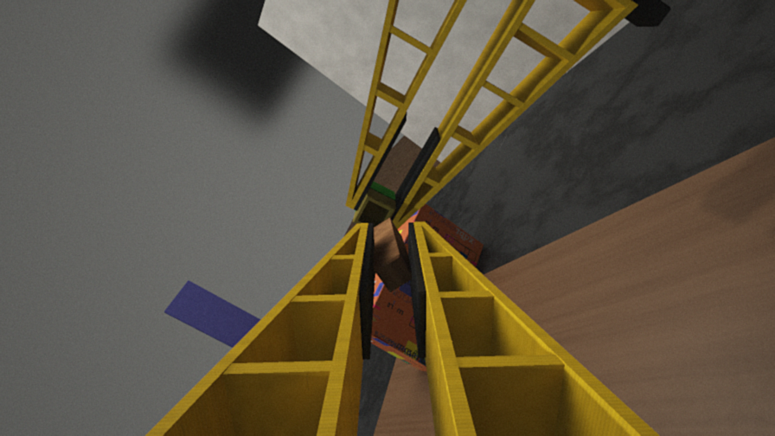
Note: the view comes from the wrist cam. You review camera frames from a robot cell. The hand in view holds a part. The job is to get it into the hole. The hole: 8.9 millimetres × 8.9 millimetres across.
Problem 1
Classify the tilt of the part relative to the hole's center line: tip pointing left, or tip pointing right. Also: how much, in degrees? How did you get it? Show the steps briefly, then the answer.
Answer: Tip at (386, 232)
30 mm back along its center line: (393, 268)
If it were straight, that would be at (385, 275)
The difference has a component of 7.5 px right
At about 3.77 px/mm, that's 7.5 / 3.77 = 2.0 mm
Its tail end leans asin(2.0 / 30) = 4° that way, so its tip points left
Answer: left, 4°
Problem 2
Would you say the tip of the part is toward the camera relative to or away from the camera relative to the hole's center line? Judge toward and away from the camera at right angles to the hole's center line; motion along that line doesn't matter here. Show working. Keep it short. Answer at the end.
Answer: Tip at (386, 232), hole at (374, 215)
Gap along the axis ≈ 10.4 mm
Pushed straight in, it lands at (386, 221)
Its miss has a component of 5.3 px away from the camera
Scale that way ≈ 2.56 px/mm
Offset = 5.3 / 2.56 = 2.1 mm
Answer: away
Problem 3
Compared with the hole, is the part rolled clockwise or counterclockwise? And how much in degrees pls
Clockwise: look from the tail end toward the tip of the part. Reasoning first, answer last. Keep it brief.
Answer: Across its tip, its midline runs from (377, 237) to (394, 227)
Matched to the hole, that would run from (381, 240) to (390, 224)
So it's rolled about 30° clockwise
Answer: clockwise, 30°
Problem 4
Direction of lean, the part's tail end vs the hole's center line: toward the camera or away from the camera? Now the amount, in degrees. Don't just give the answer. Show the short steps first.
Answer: If it were straight, the part would be seen about 22° from end-on
It's seen about 19° from end-on
Its tail end leans 22 - 19 = 3° toward the camera, so its tip points away from the camera
Answer: toward, 3°
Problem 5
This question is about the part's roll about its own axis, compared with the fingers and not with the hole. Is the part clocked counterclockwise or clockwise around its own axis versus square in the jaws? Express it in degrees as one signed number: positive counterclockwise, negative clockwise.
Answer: 31
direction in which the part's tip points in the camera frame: [-0.09, -0.25, 0.96]
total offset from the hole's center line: 5.0 mm
